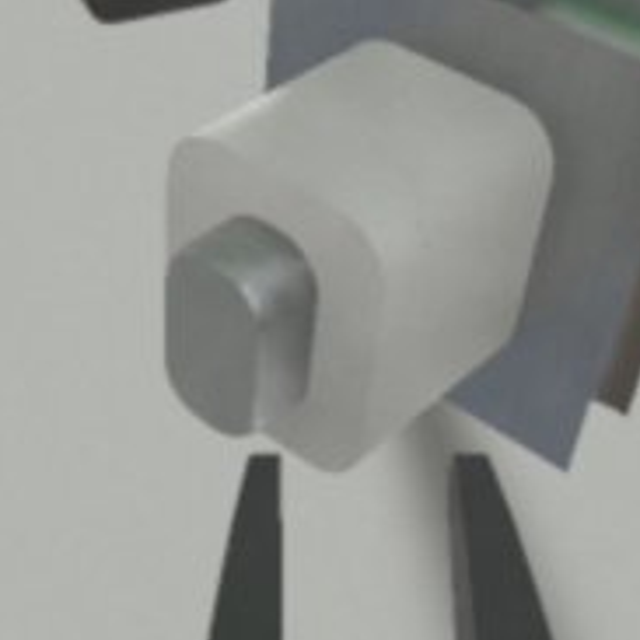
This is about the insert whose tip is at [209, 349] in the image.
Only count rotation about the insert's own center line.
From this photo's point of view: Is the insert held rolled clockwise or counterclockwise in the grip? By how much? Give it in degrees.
9° clockwise
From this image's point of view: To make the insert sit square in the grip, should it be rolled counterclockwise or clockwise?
Counterclockwise
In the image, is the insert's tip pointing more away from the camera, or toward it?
Toward
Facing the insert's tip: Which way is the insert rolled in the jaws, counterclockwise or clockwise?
Clockwise
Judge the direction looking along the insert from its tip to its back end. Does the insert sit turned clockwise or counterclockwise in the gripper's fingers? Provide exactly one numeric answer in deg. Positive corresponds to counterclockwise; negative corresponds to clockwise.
-9
